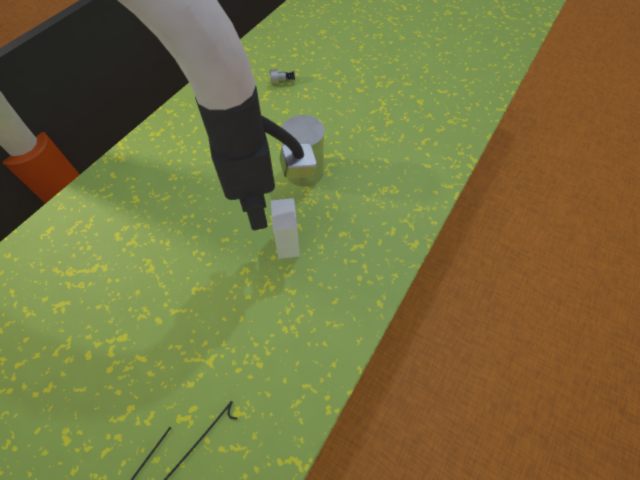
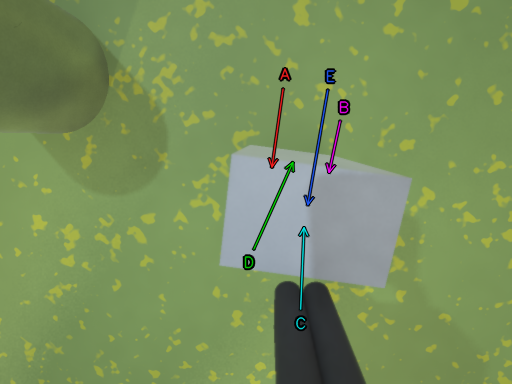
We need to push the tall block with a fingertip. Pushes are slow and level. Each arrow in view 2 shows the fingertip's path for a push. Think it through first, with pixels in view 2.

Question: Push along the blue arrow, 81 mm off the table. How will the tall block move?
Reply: Center of mass: [295, 193]
Path: [327, 89] to [307, 204]
The push is 81 mm up, and the edge of the base is 17 mm past the center of mass.
Tipping takes table friction over about 0.2, and most tables have more.
Answer: It starts to tip over.
